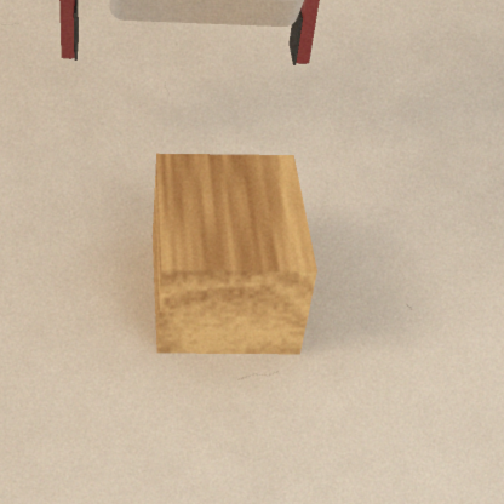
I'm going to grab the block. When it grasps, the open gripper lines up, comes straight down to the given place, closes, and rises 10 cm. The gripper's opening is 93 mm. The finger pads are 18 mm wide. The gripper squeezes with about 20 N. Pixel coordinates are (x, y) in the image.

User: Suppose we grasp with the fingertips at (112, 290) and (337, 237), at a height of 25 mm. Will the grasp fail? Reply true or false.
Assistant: false
